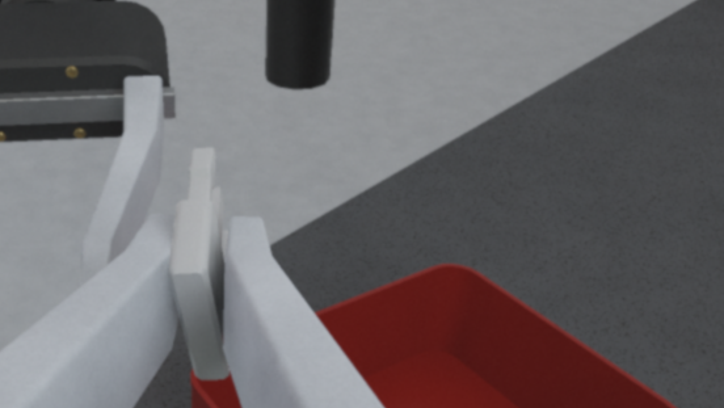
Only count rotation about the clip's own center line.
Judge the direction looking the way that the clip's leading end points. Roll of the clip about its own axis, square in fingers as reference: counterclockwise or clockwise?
counterclockwise
